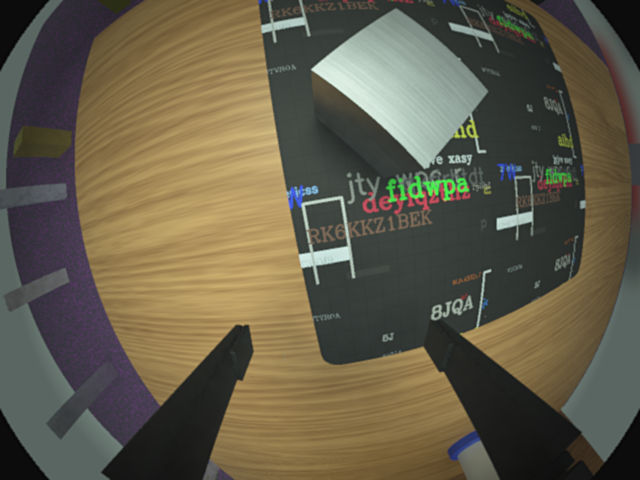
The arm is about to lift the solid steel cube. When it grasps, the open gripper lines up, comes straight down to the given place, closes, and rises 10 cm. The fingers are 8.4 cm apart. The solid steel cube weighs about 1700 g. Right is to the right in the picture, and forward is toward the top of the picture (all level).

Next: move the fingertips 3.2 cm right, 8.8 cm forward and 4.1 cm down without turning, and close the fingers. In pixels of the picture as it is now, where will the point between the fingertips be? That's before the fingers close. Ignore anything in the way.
(394, 155)

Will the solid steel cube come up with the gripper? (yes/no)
no
